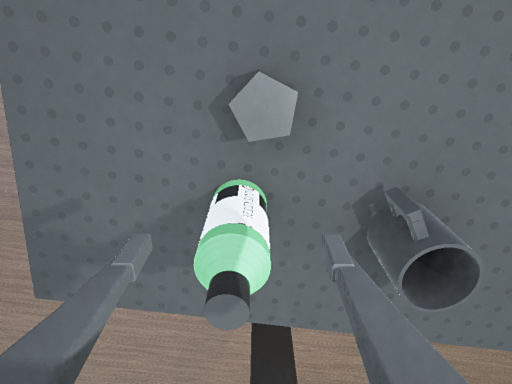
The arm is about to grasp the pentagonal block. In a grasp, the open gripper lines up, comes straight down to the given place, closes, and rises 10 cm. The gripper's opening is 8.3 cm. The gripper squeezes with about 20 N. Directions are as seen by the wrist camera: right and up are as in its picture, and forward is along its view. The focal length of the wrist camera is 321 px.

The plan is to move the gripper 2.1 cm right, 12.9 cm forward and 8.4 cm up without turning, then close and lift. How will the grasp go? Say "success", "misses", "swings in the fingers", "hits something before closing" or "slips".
success

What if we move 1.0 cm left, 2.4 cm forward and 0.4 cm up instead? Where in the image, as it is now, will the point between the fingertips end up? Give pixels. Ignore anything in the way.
(220, 227)

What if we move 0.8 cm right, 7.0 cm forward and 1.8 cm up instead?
(253, 200)
